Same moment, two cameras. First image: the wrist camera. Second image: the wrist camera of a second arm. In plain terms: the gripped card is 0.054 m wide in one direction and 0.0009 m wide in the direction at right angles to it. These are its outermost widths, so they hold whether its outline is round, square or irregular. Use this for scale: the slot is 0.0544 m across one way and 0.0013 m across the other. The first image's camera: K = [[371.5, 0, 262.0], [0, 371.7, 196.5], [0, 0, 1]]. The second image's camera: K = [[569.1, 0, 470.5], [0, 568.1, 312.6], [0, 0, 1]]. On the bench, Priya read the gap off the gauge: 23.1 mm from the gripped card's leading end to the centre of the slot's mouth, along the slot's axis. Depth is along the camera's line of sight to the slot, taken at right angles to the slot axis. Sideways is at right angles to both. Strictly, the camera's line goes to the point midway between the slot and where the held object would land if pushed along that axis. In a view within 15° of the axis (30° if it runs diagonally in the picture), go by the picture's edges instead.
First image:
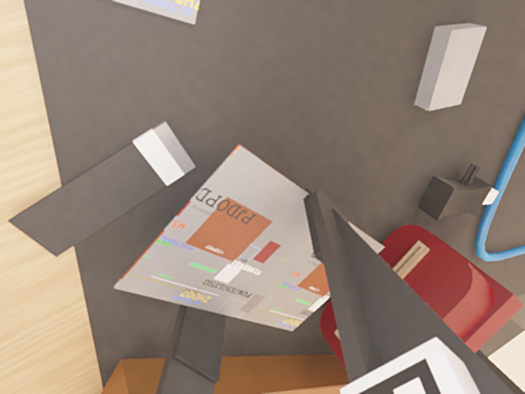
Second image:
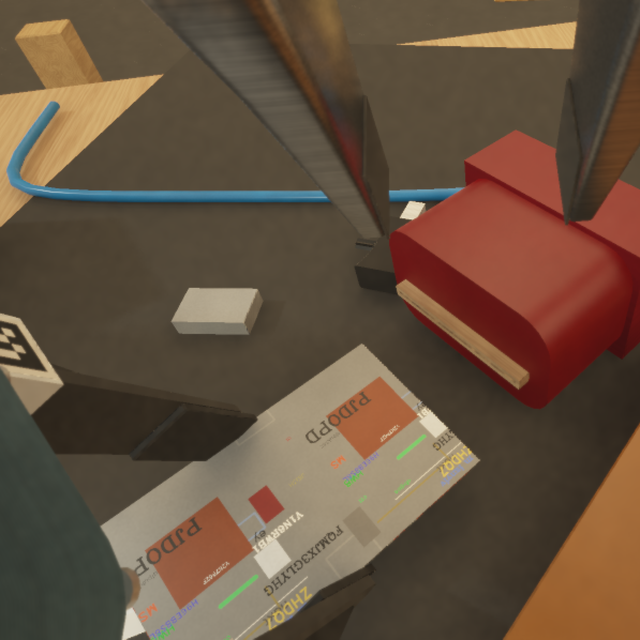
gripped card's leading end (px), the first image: x=336, y=290
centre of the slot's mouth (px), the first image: x=378, y=291
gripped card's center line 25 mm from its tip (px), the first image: x=302, y=275
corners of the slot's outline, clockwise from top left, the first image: x=417, y=247, x=419, y=249, x=341, y=333, x=339, y=331
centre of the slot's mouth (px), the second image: x=453, y=334
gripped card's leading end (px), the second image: x=417, y=398
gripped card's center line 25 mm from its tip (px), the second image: x=350, y=452
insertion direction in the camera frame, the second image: [0.72, -0.54, 0.44]
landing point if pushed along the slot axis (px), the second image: x=472, y=354
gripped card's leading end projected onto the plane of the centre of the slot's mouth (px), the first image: x=361, y=300

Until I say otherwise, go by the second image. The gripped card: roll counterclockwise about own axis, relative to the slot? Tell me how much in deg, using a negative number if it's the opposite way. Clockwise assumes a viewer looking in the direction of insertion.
-6

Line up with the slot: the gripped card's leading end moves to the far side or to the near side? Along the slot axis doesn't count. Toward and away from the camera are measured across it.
far side

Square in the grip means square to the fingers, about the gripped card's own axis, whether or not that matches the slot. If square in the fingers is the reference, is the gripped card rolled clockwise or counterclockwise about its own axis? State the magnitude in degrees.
counterclockwise, 9°

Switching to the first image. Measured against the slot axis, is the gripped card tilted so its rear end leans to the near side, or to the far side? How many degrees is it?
0°
